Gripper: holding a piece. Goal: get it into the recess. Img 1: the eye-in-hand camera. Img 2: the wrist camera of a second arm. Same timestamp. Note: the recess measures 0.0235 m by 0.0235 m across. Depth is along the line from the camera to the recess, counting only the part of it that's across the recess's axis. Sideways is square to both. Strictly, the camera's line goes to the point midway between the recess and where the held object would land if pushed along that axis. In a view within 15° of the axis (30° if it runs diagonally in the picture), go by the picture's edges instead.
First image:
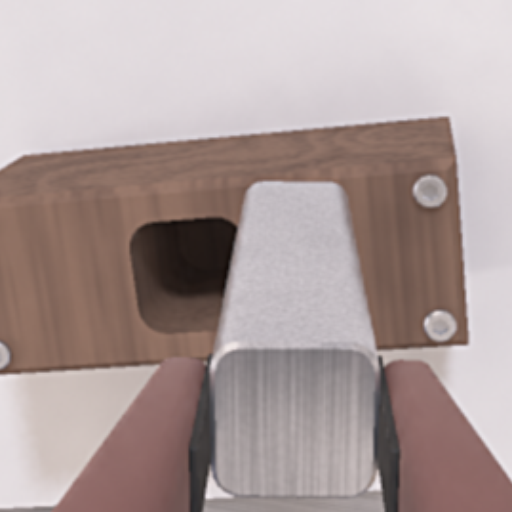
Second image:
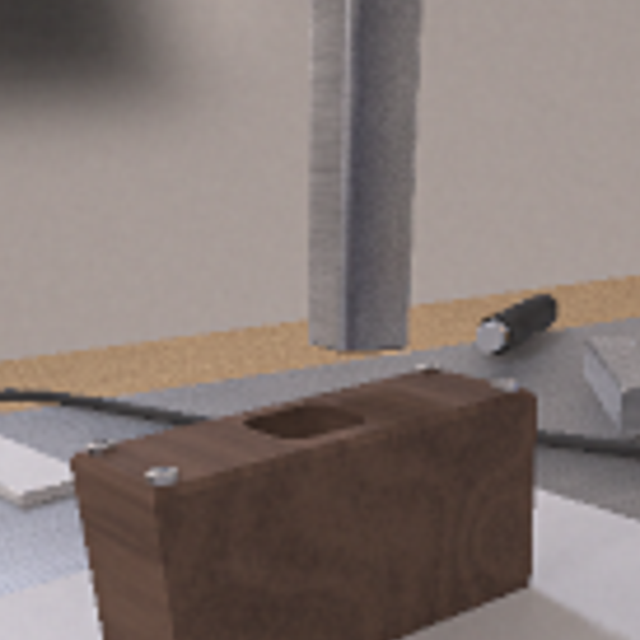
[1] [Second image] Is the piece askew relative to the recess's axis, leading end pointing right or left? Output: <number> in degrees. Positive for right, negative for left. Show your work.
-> Leading end at [357, 346]
50 mm back along its center line: [363, 104]
If it were straight, that would be at [346, 104]
The difference has a component of 17.6 px right
At about 4.69 px/mm, that's 17.6 / 4.69 = 3.8 mm
Its rear end leans asin(3.8 / 50) = 4° that way, so its leading end points left
Final answer: -4

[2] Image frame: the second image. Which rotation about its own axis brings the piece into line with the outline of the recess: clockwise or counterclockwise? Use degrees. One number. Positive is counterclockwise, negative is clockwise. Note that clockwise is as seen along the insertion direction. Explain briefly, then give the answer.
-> Across its leading end, its midline runs from [324, 348] to [389, 344]
Matched to the recess, that would run from [327, 349] to [387, 343]
So it's rolled about 6° clockwise
Final answer: 6

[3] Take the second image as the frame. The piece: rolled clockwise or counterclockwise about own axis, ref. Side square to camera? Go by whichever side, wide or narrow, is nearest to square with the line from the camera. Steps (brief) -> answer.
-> Across its leading end, its midline runs from [324, 348] to [389, 344]
Square to the camera, that would run from [319, 345] to [395, 347]
So it's rolled about 31° counterclockwise
Final answer: counterclockwise

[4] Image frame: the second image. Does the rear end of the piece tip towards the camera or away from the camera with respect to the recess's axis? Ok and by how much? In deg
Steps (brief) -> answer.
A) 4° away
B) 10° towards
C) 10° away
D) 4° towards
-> If it were straight, the piece would be seen about 78° from end-on
It's seen about 82° from end-on
Its rear end leans 82 - 78 = 4° away from the camera, so its leading end points towards the camera
Final answer: A

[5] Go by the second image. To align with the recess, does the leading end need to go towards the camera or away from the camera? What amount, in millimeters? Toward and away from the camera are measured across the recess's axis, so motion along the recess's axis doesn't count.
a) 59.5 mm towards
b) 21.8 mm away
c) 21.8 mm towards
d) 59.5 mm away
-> c

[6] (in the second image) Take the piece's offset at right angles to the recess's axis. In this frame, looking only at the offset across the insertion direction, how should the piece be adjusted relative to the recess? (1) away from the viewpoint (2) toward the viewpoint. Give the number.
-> 2
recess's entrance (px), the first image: [190, 276]
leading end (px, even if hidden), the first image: [295, 232]
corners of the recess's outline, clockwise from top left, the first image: [125, 223], [242, 214], [255, 328], [141, 336]
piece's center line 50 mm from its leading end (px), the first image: [295, 316]
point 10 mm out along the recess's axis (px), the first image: [181, 291]
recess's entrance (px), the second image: [305, 421]
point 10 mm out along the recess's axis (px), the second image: [301, 375]
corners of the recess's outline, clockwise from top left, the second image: [232, 422], [317, 401], [379, 420], [291, 443]
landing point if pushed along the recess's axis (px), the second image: [360, 393]
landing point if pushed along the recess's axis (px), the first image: [301, 217]
